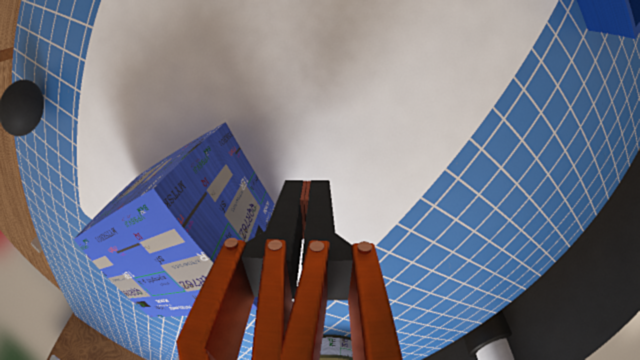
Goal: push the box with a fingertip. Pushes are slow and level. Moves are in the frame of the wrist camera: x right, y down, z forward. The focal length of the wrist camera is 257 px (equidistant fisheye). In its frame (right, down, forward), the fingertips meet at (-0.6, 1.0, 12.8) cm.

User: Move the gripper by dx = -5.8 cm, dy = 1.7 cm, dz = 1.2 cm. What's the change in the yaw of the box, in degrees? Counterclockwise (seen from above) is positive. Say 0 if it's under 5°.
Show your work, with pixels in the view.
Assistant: The push goes from (307, 199) to (211, 226).
In the view, it goes mostly left.
The center of mass is at (177, 228). Projected to the push's height, it's at (172, 236).
The push's line passes through the center of mass.
Pushing left, through the center of mass, slides it with almost no turn.
Answer: 0

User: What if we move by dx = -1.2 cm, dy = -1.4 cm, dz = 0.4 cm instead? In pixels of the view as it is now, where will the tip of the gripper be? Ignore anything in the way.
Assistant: (285, 171)

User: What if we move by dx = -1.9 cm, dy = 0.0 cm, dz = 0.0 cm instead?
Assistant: (269, 199)

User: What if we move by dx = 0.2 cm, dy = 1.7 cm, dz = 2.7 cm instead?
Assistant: (313, 223)

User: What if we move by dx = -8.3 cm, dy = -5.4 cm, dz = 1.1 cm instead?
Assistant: (177, 109)
